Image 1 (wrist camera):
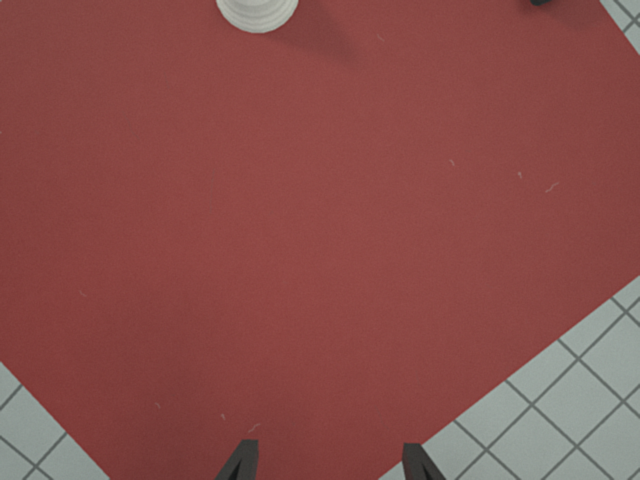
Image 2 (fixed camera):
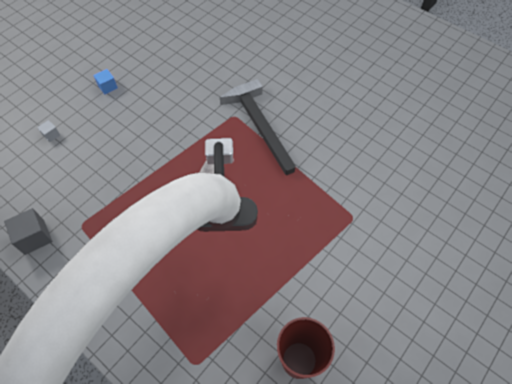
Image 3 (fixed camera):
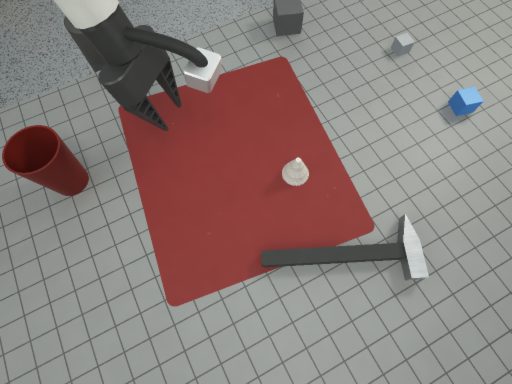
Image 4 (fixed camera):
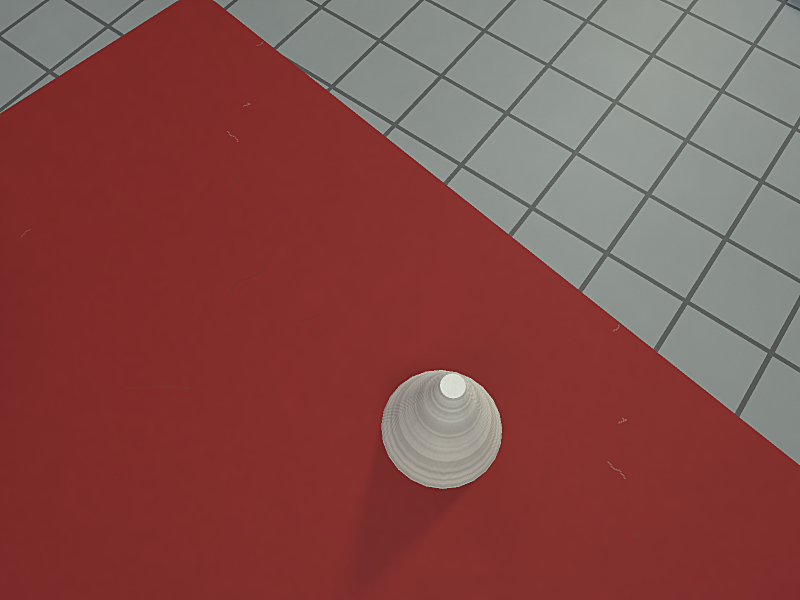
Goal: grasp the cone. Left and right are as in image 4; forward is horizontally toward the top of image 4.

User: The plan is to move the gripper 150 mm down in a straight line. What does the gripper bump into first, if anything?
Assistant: The table
